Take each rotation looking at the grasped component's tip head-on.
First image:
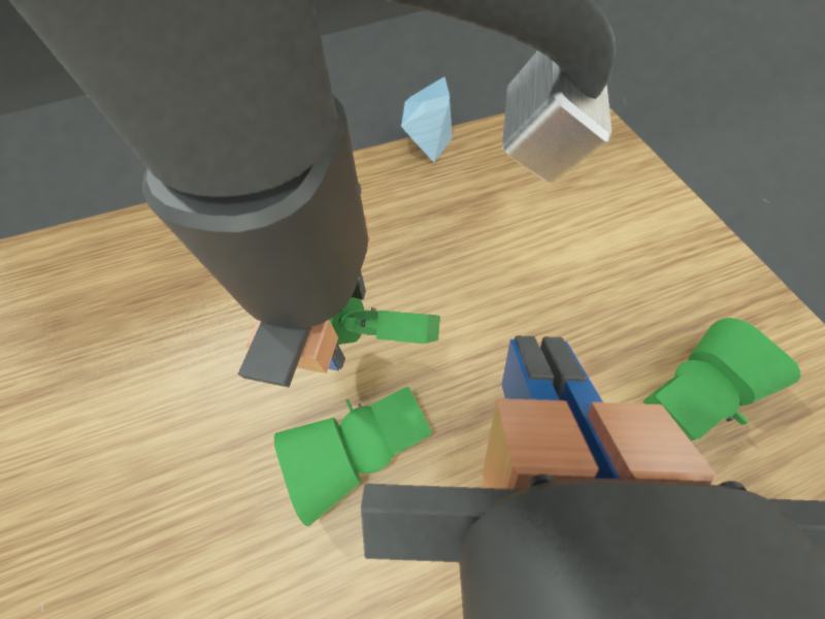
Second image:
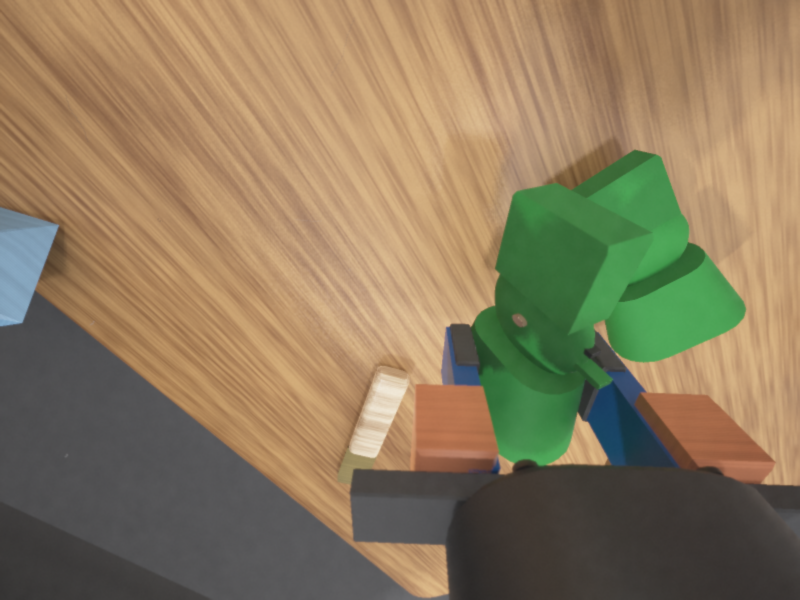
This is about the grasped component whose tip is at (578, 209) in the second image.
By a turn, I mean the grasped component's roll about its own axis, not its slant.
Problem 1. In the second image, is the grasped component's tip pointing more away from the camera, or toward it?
toward
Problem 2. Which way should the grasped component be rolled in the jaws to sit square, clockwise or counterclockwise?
clockwise
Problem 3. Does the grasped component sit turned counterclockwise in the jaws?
yes
